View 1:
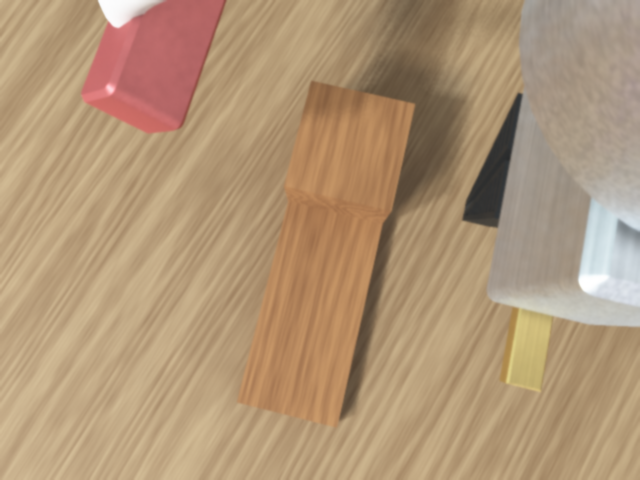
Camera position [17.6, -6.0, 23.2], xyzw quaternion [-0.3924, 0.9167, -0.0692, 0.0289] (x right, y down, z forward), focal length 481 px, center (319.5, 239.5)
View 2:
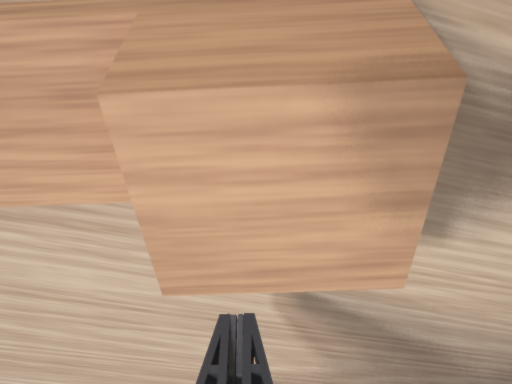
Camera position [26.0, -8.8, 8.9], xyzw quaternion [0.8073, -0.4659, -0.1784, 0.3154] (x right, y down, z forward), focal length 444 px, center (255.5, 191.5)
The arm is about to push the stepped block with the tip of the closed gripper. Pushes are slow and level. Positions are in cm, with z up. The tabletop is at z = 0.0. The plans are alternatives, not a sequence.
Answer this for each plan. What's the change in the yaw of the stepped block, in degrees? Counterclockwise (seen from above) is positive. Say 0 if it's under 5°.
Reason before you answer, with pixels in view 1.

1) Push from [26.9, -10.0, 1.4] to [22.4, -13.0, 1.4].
Center of mass: [335, 208]
Path: [245, 110] to [357, 133]
Looking along the push, its line passes 3.8 cm left of the center of mass.
Pushing on the left turns it clockwise.
Answer: -22

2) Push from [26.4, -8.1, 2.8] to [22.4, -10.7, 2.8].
Center of mass: [335, 208]
Path: [217, 133] to [323, 157]
Looking along the push, its line passes 1.8 cm left of the center of mass.
Pushing on the left turns it clockwise.
Answer: -11

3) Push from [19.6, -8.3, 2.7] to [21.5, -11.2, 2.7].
Center of mass: [335, 208]
Path: [325, 241] to [344, 166]
Looking along the push, its line passes 0.1 cm left of the center of mass.
That leaves almost no lever to turn it.
Answer: 0

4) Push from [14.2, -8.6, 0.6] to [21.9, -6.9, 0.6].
Center of mass: [335, 208]
Path: [412, 326] to [271, 233]
Looking along the push, its line passes 2.5 cm left of the center of mass.
Pushing on the left turns it clockwise.
Answer: -48

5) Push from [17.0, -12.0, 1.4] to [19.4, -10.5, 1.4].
Center of mass: [335, 208]
Path: [422, 229] to [363, 215]
The line of the push goes through the center of mass.
That leaves almost no lever to turn it.
Answer: 0

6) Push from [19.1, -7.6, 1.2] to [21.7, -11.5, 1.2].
Center of mass: [335, 208]
Path: [321, 263] to [344, 167]
The line of the push goes through the center of mass.
That leaves almost no lever to turn it.
Answer: 0
